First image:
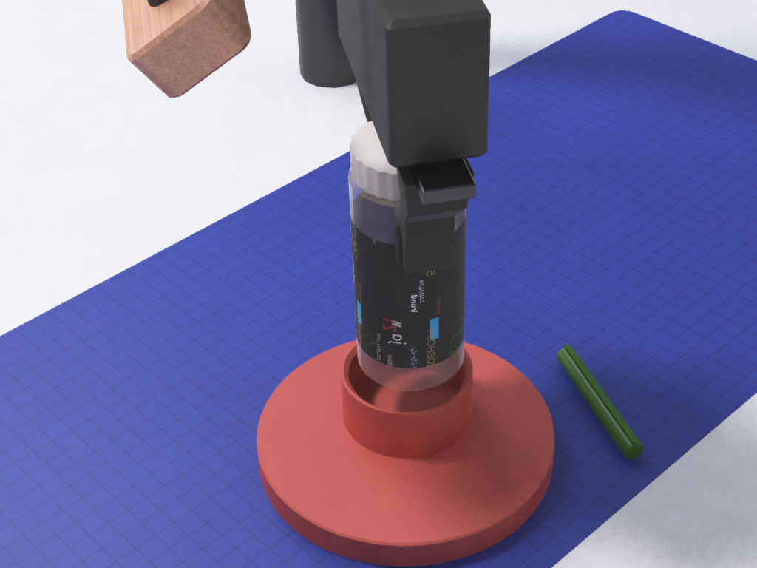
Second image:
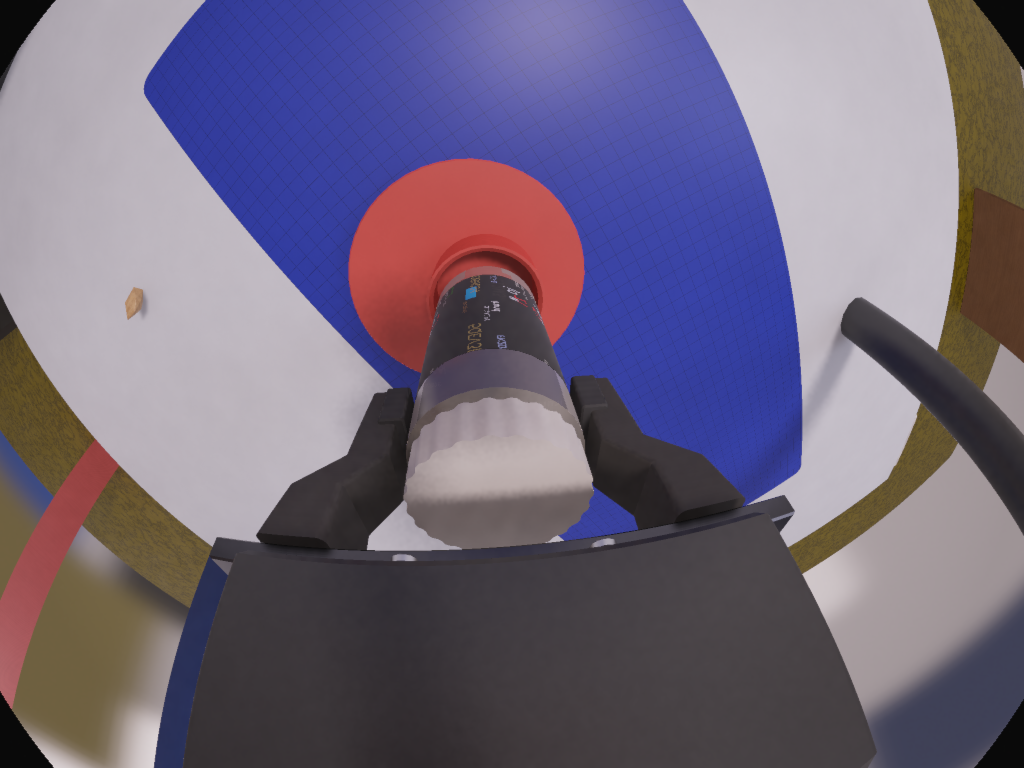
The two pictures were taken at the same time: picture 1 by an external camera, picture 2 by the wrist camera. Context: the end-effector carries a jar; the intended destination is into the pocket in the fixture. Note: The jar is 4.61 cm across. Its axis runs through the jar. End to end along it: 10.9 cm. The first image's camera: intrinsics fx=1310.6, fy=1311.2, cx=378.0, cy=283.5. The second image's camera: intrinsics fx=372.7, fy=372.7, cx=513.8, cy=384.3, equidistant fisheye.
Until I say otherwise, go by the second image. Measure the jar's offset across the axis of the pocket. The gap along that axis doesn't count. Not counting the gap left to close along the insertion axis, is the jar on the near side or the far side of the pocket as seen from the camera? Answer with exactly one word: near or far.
far
